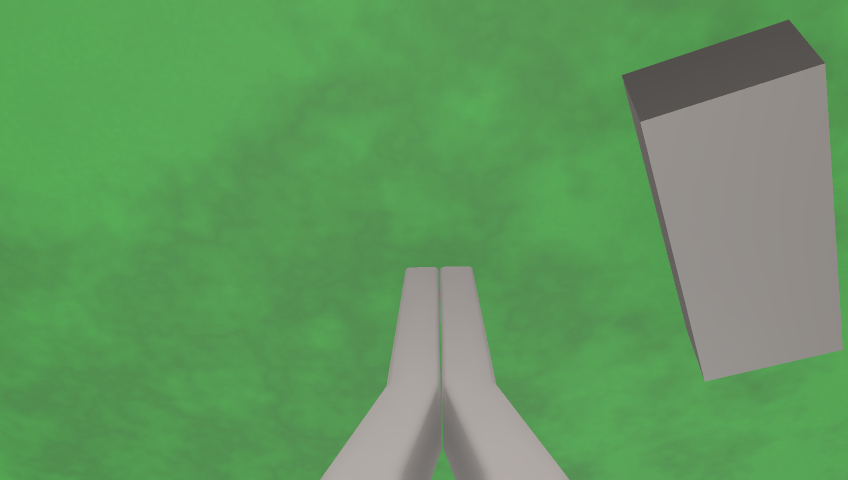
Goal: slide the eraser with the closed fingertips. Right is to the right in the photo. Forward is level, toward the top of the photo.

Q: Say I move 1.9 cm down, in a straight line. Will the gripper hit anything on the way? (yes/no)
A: yes

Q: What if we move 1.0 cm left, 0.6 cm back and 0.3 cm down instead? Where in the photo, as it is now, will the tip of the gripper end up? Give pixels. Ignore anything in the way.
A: [377, 317]

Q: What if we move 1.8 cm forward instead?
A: [441, 207]
